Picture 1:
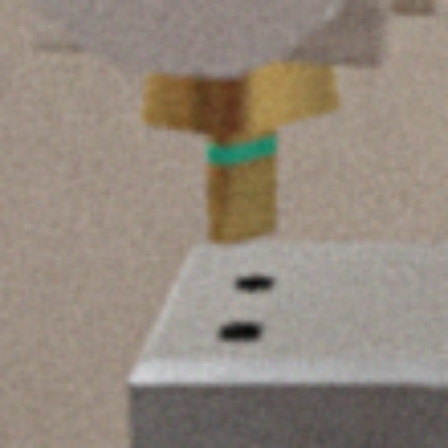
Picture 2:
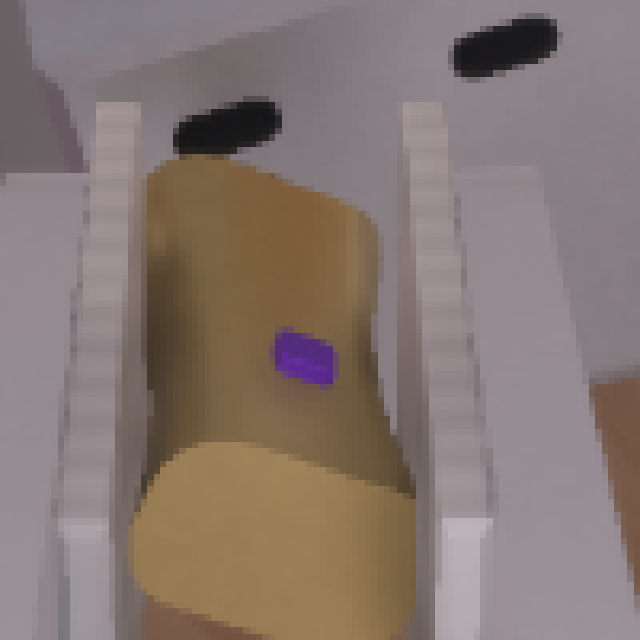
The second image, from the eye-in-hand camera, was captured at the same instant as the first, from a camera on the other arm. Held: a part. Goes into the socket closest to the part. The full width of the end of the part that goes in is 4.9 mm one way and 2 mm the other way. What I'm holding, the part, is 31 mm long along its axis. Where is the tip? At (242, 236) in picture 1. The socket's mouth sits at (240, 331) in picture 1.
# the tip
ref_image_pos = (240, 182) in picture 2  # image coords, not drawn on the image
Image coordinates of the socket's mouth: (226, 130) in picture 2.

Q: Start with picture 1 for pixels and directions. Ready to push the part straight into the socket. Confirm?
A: Not yet. Tilt the part's tail end 5° to the far side, pivoting on its tip. Turn it 37° counterclockwise, as seen from its tail end. Then guide it straight in.
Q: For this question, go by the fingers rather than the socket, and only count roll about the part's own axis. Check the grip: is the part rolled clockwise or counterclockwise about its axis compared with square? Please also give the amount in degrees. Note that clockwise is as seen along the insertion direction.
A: clockwise, 23°
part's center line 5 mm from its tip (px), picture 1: (241, 148)
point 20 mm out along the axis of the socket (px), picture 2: (289, 324)
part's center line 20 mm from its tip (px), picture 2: (266, 401)
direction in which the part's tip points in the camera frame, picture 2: [-0.09, -0.37, 0.93]
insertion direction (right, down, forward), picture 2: [-0.18, -0.34, 0.92]
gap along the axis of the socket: 5 mm
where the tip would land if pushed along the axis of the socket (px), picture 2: (225, 133)
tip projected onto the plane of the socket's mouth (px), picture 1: (243, 332)
